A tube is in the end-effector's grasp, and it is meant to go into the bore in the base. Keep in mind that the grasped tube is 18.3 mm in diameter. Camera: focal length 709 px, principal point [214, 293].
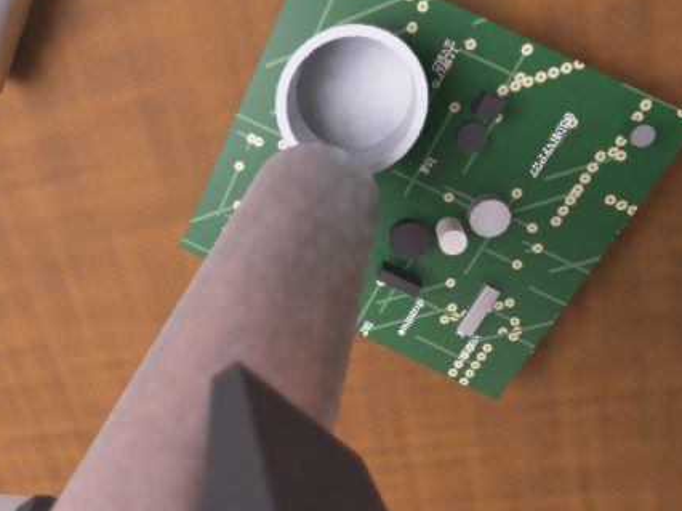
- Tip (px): [314, 205]
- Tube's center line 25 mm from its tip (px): [277, 297]
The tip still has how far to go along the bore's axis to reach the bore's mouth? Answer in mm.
Can't tell exactly from nearly end-on: probably 6 to 18 mm. A look from the side would settle it.
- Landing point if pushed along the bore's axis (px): [319, 187]
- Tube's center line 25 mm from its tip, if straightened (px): [296, 265]
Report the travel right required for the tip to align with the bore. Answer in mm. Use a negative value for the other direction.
+3.7
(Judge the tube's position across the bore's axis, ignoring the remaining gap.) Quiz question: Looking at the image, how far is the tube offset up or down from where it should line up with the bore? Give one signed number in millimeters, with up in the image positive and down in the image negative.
-12.6 mm
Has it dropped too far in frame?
Yes
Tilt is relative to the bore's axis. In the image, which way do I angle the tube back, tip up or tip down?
Tip down
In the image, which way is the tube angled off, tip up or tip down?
Tip up
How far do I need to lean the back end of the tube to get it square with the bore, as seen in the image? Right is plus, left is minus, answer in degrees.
4°
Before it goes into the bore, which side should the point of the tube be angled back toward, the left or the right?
It should be angled back toward the left.
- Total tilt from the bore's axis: 10°
